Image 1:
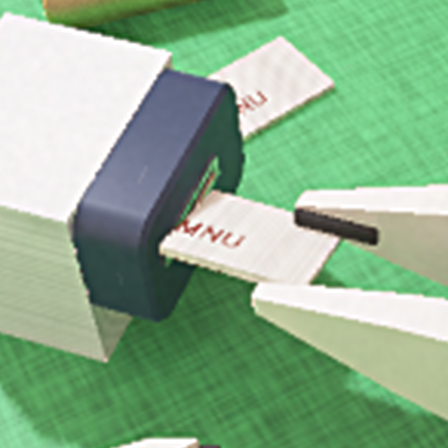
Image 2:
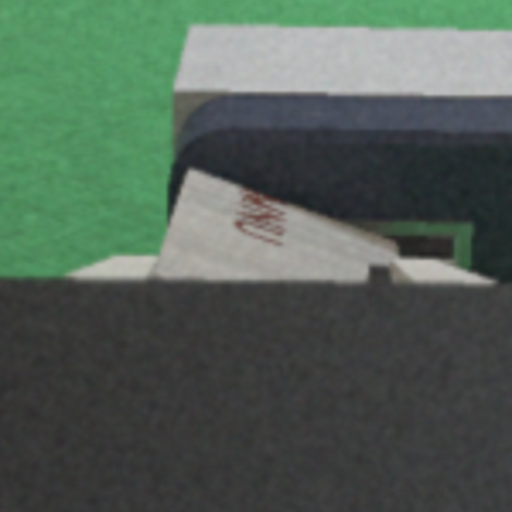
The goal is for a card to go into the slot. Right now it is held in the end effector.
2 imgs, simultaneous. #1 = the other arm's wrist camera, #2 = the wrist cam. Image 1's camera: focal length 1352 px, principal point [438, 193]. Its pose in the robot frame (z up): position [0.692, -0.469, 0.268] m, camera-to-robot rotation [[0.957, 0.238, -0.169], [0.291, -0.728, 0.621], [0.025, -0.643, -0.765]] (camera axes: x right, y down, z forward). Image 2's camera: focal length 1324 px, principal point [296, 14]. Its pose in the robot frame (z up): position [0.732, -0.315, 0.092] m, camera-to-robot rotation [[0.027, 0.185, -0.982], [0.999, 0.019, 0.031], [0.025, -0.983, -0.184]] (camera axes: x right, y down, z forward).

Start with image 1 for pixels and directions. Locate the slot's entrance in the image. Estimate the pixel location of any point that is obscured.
[192, 210]

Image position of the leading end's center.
[186, 220]

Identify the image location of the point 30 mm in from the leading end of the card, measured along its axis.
[317, 258]

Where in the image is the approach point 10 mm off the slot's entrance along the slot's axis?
[235, 221]

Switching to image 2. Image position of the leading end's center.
[289, 213]

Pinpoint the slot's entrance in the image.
[345, 248]

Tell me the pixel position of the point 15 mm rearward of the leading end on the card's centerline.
[286, 261]

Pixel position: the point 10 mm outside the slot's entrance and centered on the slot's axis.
[351, 282]

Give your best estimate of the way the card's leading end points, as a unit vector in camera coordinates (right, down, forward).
[0.02, -0.17, 0.99]

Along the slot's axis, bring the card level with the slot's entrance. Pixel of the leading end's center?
[289, 207]

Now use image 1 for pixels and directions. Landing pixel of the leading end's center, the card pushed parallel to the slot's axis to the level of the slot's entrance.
[177, 218]

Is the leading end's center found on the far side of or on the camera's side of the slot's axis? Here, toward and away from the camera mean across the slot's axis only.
camera's side

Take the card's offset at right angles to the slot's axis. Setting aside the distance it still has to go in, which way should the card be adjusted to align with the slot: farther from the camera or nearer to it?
Farther

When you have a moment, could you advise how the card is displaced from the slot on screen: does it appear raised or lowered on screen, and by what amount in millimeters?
Lowered, 2.5 mm

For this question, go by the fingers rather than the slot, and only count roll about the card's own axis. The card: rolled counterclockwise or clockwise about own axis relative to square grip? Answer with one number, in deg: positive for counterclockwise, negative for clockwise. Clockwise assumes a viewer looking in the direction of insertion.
-18.6

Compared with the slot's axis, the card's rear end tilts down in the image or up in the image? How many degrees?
down, 1.5 degrees

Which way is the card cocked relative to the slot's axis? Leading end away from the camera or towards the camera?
away

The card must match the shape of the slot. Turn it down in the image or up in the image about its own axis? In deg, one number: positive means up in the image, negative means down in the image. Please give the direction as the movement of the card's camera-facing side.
-18.6

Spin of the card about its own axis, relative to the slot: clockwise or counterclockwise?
clockwise
